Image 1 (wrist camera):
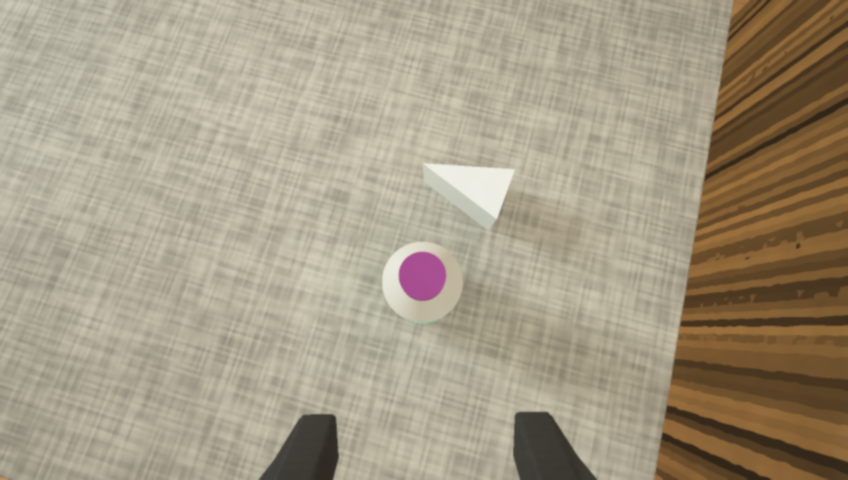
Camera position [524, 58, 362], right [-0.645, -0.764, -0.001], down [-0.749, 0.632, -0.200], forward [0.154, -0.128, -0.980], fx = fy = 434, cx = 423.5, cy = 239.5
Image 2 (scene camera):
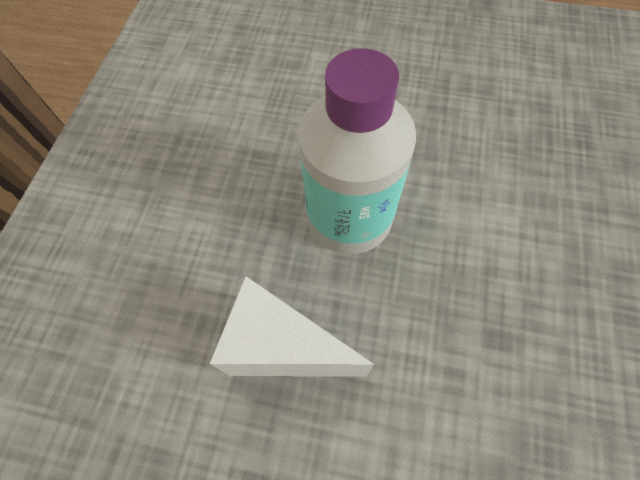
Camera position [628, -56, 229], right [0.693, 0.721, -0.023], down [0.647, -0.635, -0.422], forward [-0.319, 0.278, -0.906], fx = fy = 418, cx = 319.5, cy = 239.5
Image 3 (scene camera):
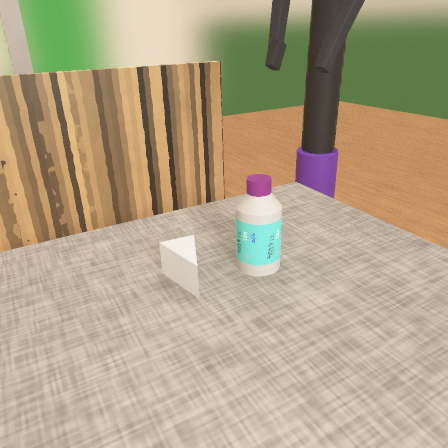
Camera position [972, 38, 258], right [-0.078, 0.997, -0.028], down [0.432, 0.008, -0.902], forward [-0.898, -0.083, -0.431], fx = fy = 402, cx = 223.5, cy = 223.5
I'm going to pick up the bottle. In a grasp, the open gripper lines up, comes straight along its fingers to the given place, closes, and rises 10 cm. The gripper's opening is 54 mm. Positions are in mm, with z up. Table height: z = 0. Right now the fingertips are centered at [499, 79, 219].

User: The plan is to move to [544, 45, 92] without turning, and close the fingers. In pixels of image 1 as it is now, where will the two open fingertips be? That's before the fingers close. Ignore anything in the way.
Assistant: [376, 289] and [463, 288]

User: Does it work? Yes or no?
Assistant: Yes

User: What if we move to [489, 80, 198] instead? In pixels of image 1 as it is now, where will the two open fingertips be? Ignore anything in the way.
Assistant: [362, 446] and [515, 444]

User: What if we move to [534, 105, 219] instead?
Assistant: [201, 401] and [374, 399]

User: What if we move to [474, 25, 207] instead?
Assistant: [513, 379] and [670, 377]

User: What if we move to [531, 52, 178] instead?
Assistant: [359, 307] and [487, 305]
